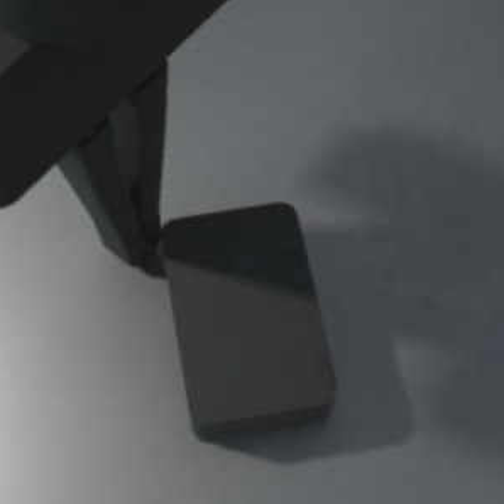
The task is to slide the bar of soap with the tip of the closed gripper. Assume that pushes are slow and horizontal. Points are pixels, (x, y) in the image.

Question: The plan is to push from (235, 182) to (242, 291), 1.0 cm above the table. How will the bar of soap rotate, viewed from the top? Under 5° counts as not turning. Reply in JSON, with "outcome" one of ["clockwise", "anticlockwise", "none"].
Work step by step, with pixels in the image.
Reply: In the image, it goes mostly down.
The center of mass is at (245, 319).
The push's line passes through the center of mass.
Pushing down, through the center of mass, slides it with almost no turn.
Answer: {"outcome": "none"}
